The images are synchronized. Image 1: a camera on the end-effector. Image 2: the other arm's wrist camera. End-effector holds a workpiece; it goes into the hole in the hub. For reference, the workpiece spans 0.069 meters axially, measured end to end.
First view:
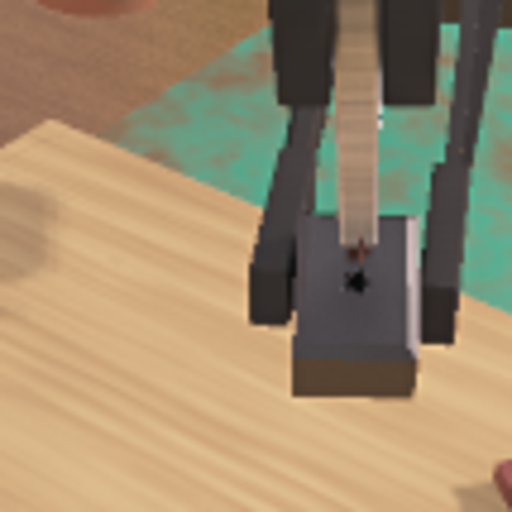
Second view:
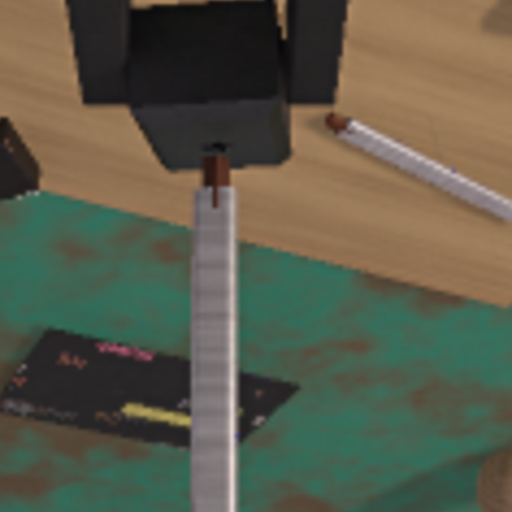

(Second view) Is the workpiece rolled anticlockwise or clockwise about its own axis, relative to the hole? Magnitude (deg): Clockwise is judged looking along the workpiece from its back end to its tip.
Can't tell exactly from this view: probably between 8° clockwise and 44° anticlockwise. A closer look or another angle would help.
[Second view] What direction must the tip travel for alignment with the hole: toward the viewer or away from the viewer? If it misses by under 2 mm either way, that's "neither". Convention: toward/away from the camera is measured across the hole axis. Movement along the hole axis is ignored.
away
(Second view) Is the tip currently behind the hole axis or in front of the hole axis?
in front
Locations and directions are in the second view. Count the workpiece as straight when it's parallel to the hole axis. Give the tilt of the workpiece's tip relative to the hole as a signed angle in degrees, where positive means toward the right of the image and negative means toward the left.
+2°
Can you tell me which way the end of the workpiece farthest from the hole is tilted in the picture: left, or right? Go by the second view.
Left
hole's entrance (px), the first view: [356, 281]
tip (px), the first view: [358, 254]
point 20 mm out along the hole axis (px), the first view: [360, 215]
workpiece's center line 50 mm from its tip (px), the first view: [356, 59]
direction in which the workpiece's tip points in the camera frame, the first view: [0.02, 0.50, 0.87]
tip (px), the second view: [214, 158]
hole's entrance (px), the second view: [215, 147]
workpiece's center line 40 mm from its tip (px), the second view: [213, 452]
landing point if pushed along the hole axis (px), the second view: [213, 140]
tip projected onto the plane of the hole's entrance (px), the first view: [358, 262]
